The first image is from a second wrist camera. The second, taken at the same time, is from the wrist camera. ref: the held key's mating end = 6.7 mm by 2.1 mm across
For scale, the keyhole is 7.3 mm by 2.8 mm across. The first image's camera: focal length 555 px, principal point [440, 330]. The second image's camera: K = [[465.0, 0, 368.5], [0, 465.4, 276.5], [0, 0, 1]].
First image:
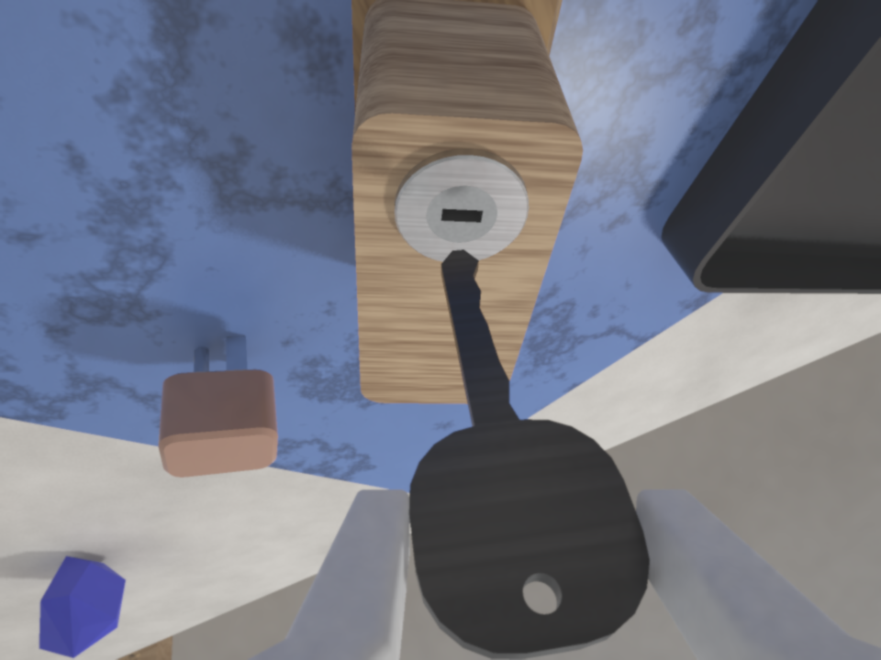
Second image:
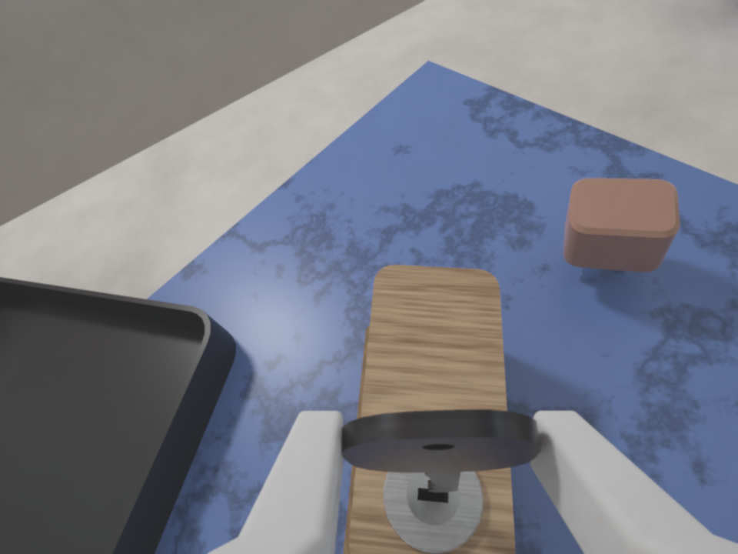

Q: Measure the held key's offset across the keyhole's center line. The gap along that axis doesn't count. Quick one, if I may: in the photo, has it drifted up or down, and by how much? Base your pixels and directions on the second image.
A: Up, 0.7 mm

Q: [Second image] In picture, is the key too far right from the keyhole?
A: Yes

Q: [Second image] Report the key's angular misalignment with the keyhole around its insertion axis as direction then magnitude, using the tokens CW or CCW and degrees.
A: CCW 5

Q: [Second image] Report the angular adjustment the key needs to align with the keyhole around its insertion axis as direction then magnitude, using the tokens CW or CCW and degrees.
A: CW 5

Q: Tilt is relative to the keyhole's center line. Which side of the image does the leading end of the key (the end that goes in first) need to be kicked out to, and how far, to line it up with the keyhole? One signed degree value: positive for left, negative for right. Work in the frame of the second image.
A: 6°
